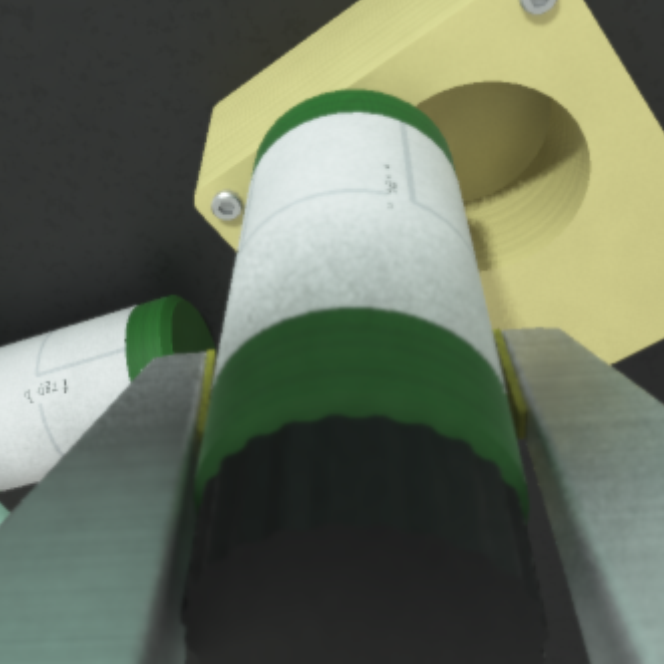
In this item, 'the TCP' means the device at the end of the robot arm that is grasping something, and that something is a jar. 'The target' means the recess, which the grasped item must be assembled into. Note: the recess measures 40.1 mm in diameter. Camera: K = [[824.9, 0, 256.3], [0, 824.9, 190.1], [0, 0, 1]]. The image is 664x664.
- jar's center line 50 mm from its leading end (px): (355, 369)
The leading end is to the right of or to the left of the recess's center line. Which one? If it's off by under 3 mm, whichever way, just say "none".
left
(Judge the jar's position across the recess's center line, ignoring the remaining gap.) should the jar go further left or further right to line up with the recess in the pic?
further right
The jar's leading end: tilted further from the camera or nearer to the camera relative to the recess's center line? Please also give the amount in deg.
nearer, 1°
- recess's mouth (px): (478, 182)
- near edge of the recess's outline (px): (456, 86)
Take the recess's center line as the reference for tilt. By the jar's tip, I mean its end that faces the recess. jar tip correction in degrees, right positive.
-3
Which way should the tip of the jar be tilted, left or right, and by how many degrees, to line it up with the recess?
Left, 3 degrees
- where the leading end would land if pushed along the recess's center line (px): (351, 168)
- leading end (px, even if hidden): (352, 174)
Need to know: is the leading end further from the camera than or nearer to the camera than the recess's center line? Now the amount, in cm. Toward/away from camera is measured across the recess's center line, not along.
nearer, 0.99 cm
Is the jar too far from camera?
No
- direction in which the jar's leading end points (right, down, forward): [0.09, -0.52, 0.85]
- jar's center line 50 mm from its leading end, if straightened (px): (376, 358)
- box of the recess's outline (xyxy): [370, 81, 590, 271]
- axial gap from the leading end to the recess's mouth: 0.25 cm
